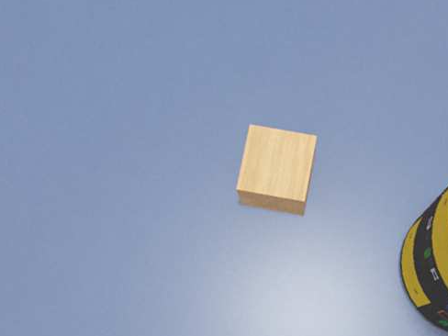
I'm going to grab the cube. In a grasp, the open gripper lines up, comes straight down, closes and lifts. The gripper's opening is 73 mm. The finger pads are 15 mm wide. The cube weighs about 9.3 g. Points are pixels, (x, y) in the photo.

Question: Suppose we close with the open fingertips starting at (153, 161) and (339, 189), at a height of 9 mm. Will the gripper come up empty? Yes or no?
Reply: No
